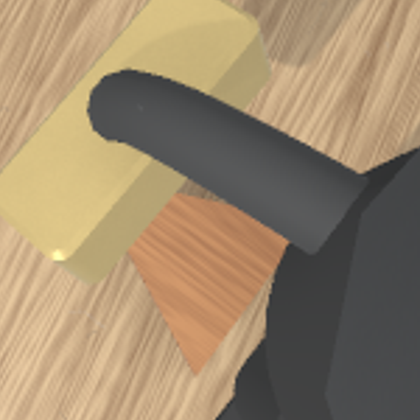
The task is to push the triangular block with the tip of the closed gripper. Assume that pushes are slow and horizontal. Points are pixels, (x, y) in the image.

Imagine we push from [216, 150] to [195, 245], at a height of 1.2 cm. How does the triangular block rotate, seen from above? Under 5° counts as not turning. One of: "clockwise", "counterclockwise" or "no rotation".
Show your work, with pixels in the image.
In the image, it goes mostly down.
The center of mass is at [193, 256].
The push's line passes through the center of mass.
Pushing down, through the center of mass, slides it with almost no turn.
Answer: no rotation
